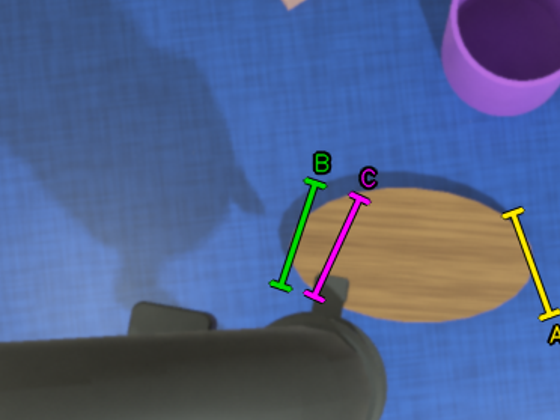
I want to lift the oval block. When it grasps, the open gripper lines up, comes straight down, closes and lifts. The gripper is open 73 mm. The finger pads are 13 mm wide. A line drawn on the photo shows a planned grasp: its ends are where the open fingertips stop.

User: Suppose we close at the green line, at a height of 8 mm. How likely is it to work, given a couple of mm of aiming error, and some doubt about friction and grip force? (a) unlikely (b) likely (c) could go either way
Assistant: a
